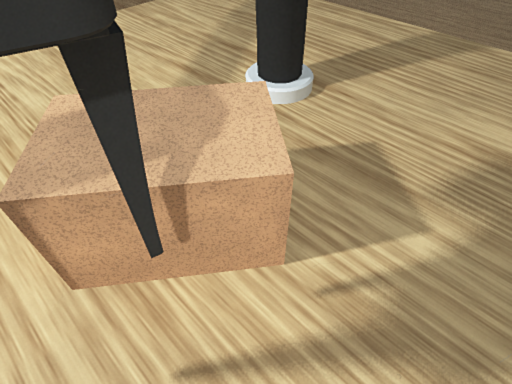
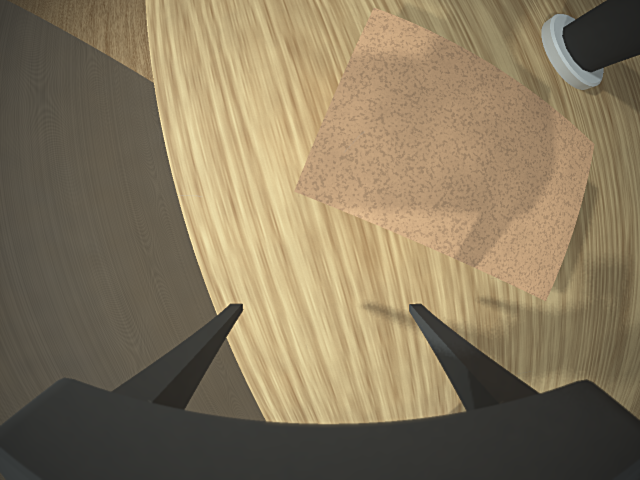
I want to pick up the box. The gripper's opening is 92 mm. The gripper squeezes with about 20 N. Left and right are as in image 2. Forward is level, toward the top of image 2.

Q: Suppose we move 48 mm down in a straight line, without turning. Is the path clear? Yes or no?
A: Yes
